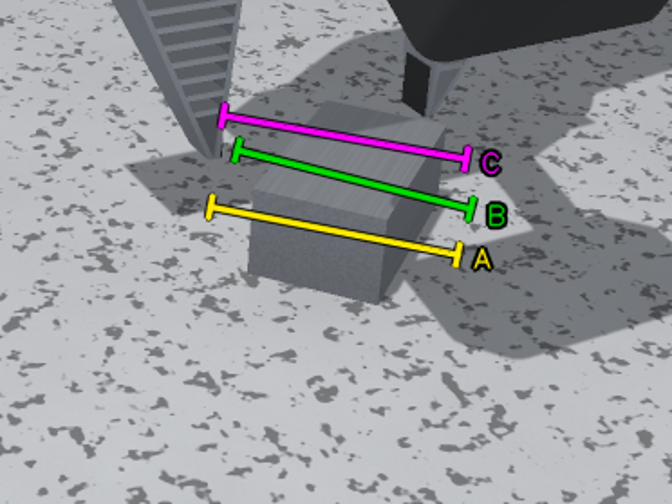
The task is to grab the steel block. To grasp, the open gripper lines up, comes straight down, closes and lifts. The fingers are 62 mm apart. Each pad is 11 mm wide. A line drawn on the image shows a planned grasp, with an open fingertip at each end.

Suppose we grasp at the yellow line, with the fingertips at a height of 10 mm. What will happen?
It's held firmly, and lifts cleanly.
